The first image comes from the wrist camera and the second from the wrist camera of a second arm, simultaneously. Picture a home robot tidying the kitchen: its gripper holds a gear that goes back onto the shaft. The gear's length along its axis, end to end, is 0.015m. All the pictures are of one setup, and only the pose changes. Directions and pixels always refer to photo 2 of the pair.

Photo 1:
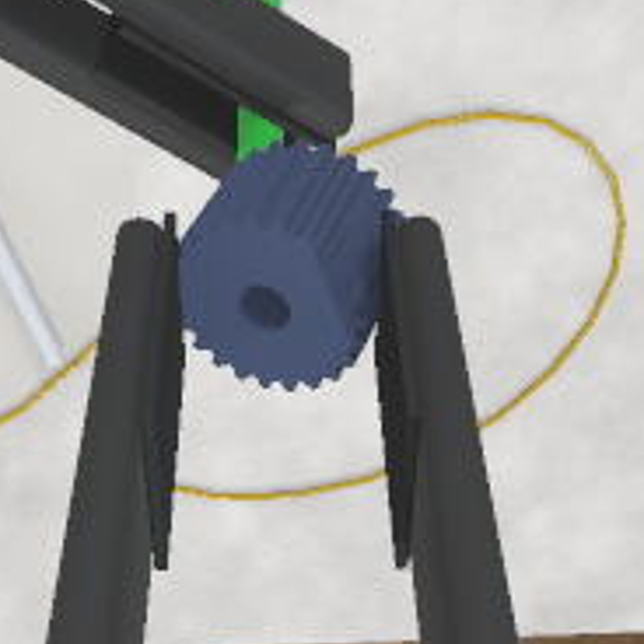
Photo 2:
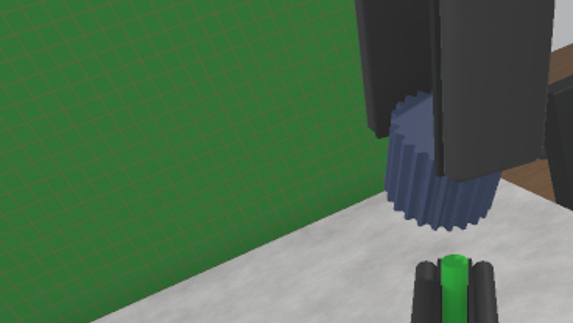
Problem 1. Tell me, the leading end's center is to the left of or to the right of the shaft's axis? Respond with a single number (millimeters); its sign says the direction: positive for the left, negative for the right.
2.9
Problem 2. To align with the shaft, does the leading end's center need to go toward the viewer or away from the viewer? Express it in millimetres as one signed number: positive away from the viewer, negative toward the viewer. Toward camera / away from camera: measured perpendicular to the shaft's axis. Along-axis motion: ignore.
-4.7
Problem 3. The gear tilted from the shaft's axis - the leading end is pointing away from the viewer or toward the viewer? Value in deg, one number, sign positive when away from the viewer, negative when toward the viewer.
17
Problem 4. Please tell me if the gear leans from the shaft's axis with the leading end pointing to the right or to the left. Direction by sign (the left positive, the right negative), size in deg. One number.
10
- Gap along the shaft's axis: 12.1 mm

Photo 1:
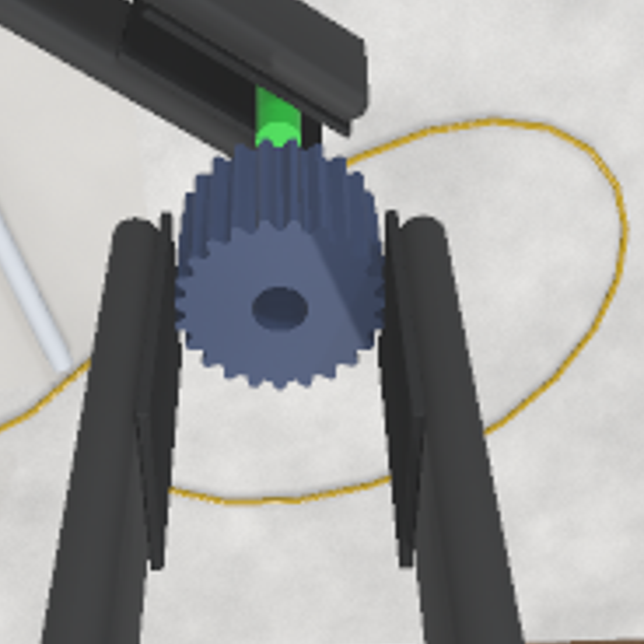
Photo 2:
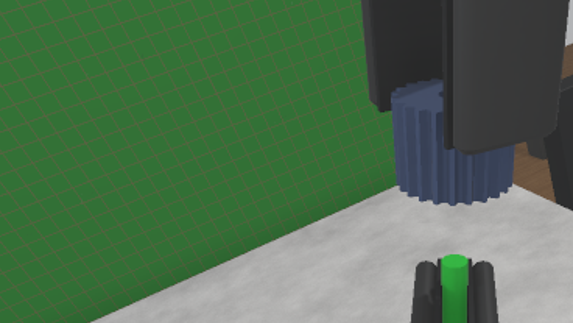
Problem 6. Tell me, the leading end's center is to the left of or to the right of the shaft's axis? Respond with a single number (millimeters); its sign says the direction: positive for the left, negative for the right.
0.0
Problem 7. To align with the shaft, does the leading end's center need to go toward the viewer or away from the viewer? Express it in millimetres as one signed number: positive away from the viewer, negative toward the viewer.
0.0
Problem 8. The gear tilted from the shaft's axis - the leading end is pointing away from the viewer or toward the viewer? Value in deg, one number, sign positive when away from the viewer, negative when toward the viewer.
0
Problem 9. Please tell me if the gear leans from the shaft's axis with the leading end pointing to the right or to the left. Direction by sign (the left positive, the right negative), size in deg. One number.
0
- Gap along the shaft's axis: 16.4 mm

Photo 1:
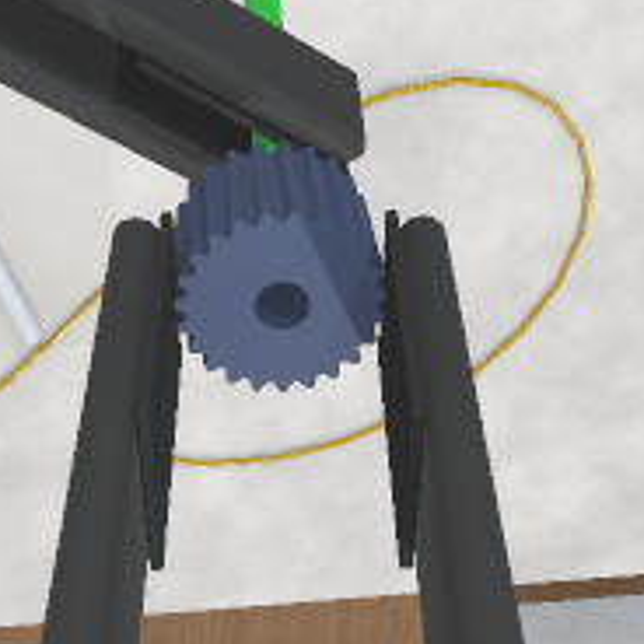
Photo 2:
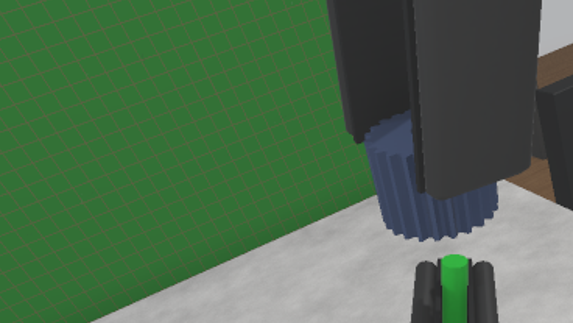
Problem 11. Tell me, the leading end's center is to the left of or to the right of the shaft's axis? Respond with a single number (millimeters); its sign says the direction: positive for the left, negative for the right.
2.5
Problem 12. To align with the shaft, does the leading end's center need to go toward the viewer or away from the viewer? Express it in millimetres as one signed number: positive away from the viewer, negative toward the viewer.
3.1
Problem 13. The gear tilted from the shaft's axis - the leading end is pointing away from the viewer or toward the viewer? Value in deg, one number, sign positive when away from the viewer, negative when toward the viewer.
3
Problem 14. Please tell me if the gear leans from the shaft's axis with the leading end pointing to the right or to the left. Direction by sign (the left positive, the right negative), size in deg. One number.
-8
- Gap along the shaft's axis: 12.4 mm

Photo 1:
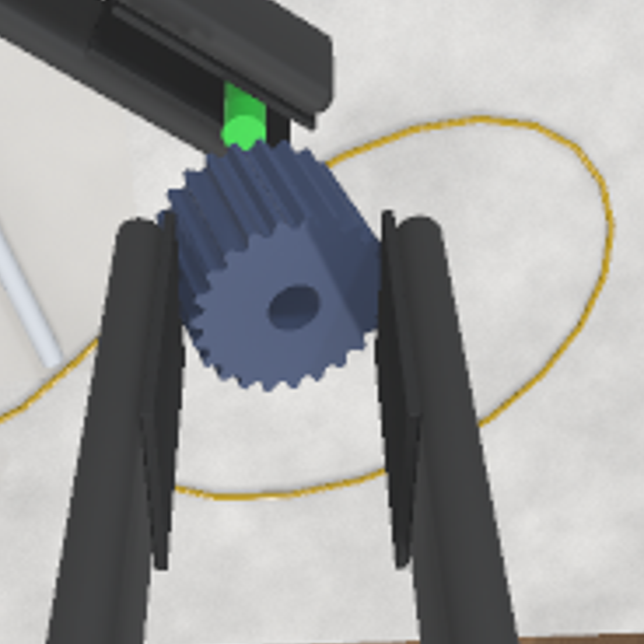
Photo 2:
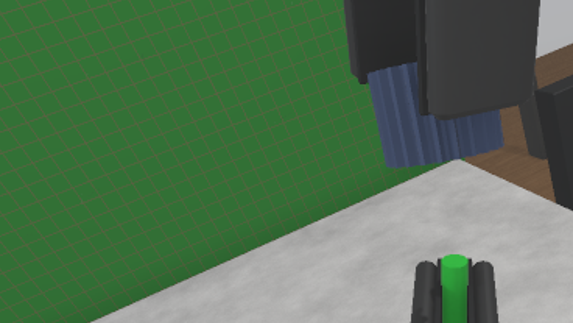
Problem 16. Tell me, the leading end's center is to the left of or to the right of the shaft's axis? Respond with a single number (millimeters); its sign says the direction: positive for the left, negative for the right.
1.6
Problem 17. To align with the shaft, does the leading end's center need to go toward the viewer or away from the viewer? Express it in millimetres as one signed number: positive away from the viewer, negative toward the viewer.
0.1
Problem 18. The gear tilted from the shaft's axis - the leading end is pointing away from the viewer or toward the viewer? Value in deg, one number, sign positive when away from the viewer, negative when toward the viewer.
-16
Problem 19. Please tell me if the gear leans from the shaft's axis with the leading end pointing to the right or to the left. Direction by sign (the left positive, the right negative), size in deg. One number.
-10
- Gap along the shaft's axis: 20.9 mm
